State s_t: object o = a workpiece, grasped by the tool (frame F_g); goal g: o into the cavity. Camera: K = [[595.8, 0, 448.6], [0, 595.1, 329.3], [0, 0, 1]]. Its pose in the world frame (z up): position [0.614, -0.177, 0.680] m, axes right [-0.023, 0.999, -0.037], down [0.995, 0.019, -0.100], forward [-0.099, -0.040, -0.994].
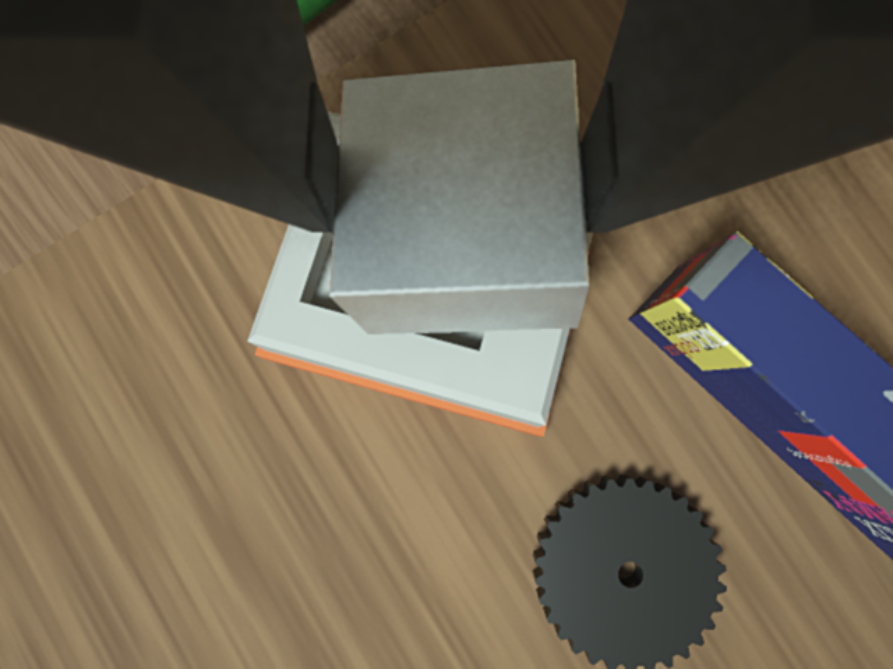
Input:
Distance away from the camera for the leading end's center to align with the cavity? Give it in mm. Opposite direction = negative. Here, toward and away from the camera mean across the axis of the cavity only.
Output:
5
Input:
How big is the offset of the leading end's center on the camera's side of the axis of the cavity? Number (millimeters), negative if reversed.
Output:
5
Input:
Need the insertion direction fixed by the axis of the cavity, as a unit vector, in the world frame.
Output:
[0.10, -0.03, -0.99]
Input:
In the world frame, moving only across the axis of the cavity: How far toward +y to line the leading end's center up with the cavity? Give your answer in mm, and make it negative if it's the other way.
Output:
-12
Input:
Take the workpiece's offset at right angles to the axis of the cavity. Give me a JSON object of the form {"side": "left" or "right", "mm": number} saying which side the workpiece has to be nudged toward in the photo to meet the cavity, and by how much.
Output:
{"side": "left", "mm": 12}
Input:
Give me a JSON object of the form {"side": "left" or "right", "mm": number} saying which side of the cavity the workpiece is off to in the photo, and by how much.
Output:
{"side": "right", "mm": 12}
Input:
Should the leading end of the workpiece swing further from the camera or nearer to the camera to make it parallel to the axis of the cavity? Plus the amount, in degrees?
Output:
further, 4.6°
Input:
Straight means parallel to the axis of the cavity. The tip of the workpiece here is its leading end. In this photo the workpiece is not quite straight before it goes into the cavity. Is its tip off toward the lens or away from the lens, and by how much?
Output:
Toward the lens, 4.6°
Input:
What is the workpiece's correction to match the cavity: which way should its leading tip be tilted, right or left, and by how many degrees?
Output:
Left, 6.9 degrees
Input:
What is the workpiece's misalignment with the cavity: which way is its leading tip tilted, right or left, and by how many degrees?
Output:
Right, 6.9 degrees
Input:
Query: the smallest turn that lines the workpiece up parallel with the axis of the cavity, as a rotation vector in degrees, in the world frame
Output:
[-7, 4, -1]
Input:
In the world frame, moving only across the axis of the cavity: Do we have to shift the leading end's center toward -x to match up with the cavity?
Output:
yes
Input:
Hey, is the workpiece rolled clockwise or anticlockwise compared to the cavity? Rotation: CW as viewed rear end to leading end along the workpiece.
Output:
anticlockwise
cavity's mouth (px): (415, 240)
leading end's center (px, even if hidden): (470, 235)
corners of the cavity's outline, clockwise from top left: (355, 136), (526, 180), (479, 351), (299, 301)
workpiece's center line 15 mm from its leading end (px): (462, 200)
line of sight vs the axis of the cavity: 20.4°
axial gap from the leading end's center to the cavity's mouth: 14 mm
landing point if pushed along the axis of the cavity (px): (468, 257)
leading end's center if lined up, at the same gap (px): (410, 216)
